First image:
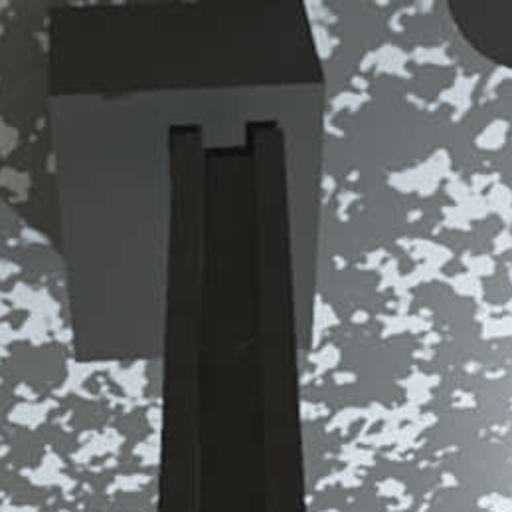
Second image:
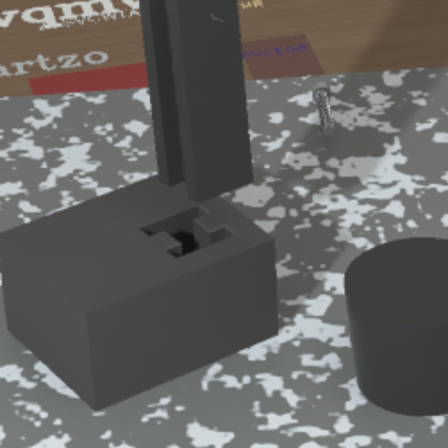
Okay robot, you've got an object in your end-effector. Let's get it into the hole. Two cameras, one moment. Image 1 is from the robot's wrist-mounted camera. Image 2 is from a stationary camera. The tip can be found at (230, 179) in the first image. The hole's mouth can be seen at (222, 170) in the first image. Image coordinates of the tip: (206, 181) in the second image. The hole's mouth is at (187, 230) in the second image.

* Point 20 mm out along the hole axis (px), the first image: (235, 258)
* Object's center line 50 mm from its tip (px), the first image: (233, 443)
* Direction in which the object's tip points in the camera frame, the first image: [0.00, -0.70, 0.72]
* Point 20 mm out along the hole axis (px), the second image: (181, 146)
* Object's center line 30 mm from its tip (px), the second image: (192, 47)
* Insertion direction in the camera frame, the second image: [0.02, 0.79, 0.61]
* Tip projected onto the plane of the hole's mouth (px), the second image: (208, 222)
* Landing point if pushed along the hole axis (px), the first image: (224, 137)
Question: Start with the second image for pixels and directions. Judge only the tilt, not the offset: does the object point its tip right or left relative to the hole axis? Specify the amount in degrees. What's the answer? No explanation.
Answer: Right, 2 degrees
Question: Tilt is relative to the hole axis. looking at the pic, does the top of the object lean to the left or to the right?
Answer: left
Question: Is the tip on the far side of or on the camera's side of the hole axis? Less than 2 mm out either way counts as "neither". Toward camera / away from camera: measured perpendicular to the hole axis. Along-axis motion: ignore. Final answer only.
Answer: Far side
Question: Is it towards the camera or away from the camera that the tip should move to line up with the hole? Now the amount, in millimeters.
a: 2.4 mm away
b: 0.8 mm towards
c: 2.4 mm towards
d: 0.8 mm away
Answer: c
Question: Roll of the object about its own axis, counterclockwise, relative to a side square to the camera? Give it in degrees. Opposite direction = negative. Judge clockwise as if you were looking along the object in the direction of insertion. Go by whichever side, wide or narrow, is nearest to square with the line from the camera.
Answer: 33
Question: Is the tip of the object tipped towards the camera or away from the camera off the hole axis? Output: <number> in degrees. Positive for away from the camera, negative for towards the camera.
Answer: -4
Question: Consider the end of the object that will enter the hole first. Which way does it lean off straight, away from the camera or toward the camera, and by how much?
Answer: Toward the camera, 4°
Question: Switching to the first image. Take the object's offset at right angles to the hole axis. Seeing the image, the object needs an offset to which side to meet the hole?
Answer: The left
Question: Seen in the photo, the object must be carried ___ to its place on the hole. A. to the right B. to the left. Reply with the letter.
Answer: B
